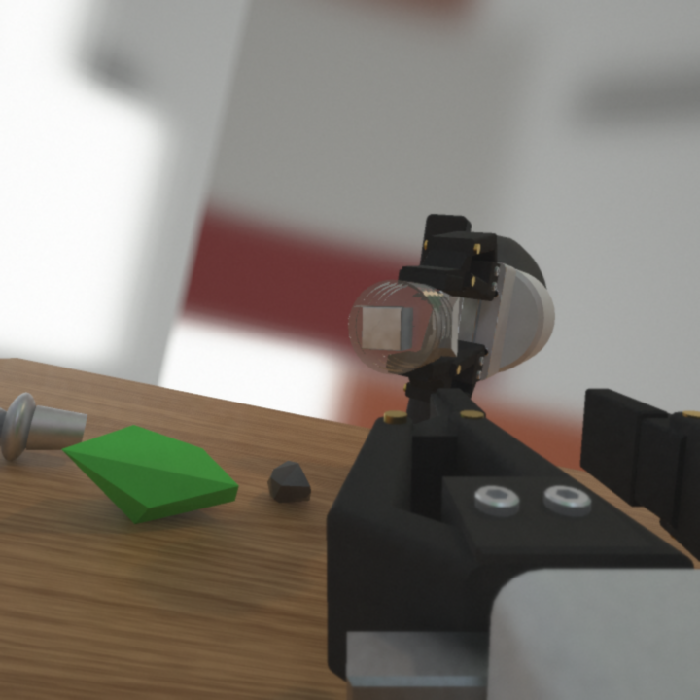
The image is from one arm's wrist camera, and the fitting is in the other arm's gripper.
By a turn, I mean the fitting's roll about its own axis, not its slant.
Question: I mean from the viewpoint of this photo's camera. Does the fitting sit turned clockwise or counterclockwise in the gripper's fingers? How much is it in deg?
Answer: 7 deg counterclockwise
